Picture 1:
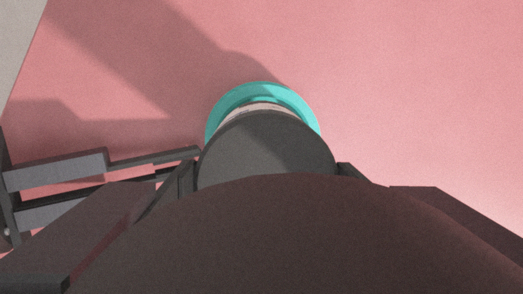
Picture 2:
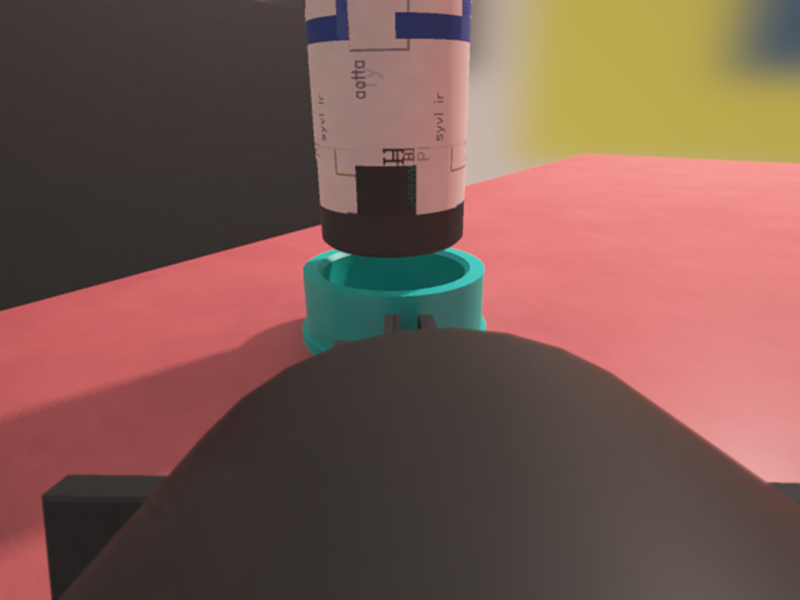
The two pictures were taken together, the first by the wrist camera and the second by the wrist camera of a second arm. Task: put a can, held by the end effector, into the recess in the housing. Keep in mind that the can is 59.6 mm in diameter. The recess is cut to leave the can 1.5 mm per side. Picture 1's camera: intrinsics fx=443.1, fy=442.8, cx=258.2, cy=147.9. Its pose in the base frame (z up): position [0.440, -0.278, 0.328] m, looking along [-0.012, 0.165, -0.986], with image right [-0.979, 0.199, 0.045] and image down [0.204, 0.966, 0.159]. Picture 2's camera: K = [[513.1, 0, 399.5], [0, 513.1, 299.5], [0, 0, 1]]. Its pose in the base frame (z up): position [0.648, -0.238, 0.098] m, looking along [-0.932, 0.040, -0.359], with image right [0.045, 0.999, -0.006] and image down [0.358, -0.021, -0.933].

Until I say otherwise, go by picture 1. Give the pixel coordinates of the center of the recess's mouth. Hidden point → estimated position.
(263, 143)
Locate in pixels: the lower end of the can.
(261, 146)
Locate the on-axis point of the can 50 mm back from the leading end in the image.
(263, 160)
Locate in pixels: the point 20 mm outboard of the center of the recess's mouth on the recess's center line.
(265, 147)
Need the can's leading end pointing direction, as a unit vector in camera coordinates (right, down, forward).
[-0.01, -0.16, 0.99]
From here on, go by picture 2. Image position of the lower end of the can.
(392, 237)
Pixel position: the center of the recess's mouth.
(393, 264)
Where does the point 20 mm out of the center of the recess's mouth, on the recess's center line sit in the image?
(393, 219)
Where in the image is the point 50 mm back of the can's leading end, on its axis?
(390, 113)
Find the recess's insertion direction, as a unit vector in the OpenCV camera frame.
[0.01, 0.93, 0.36]
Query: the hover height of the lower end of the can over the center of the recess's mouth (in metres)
0.013 m
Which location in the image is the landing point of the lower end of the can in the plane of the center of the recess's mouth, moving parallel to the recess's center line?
(393, 266)
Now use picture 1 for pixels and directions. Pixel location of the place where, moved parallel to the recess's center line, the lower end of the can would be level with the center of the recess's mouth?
(260, 143)
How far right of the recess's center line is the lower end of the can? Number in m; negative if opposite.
-0.002
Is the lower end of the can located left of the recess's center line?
yes
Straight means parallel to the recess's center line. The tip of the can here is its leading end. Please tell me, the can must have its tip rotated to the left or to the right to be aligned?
To the left.
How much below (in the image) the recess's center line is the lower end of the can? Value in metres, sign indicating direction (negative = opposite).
0.000
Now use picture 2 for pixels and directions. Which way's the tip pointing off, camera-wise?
Away from the camera.
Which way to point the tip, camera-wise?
Toward the camera.
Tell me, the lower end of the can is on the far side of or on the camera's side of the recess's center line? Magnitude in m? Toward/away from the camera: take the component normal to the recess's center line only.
camera's side, 0.002 m
